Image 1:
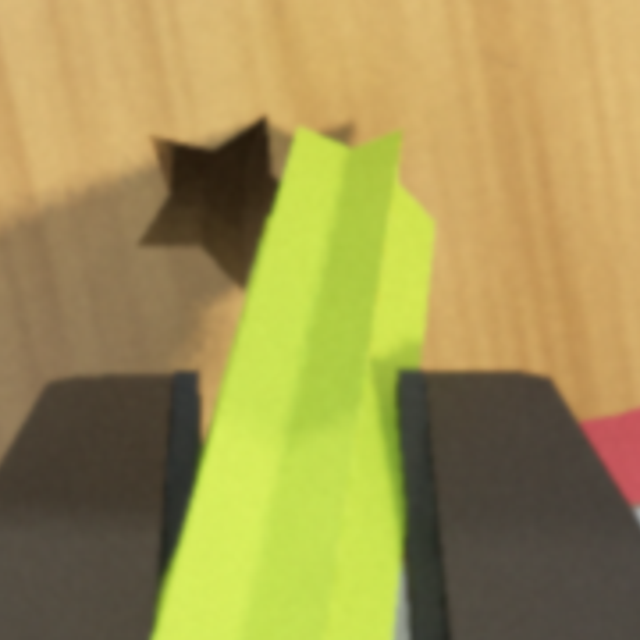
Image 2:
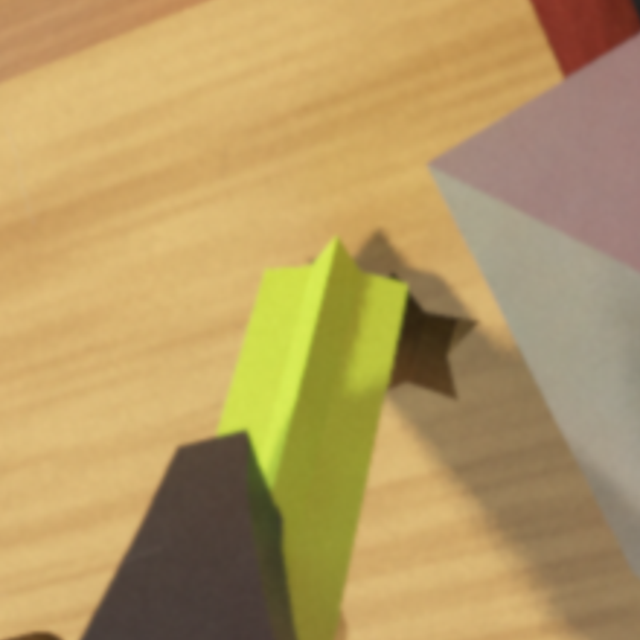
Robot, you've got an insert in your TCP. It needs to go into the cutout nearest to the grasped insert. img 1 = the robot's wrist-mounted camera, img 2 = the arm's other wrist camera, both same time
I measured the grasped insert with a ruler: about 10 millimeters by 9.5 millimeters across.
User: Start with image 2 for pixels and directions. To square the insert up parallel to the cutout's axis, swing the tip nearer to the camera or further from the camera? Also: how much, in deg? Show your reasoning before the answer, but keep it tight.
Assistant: If it were straight, the insert would be seen about 34° from end-on
It's seen about 39° from end-on
Its back end leans 39 - 34 = 5° further from the camera, so its tip points nearer to the camera
Final answer: Further, 5 degrees
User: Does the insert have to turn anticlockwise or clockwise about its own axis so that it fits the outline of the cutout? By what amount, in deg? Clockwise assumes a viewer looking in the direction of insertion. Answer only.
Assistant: Anticlockwise, 10 degrees
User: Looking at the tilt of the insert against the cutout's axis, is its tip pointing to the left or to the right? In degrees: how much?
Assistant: Left, 4 degrees
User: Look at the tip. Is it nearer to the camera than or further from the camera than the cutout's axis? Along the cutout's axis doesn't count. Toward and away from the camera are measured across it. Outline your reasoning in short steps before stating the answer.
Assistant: Image 2: tip at (337, 289), cutout at (402, 343)
Image 1: tip at (351, 191), cutout at (224, 200)
Let g be the gap along the axis, d the offset away from image 2's camera, and s the offset to the right in image 2
s ≈ -5.7 mm
In image 2 it looks -2.3 mm out along the axis: 0.57 g + 0.82 d + 0.03 s = -2.3
In image 1 it looks -0.8 mm out along the axis: 0.34 g - 0.43 d + 0.84 s = -0.8
Solving: g = 4.5 mm, d = -5.7 mm
Final answer: Nearer
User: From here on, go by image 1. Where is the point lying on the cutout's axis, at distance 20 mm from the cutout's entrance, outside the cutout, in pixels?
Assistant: (219, 324)
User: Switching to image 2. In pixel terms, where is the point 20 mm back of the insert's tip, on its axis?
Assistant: (289, 482)
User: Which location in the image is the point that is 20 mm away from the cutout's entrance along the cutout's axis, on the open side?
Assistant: (352, 509)
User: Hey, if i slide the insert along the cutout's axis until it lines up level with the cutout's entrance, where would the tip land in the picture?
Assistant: (348, 258)
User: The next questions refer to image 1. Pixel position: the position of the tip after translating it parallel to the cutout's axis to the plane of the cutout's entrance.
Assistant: (349, 167)
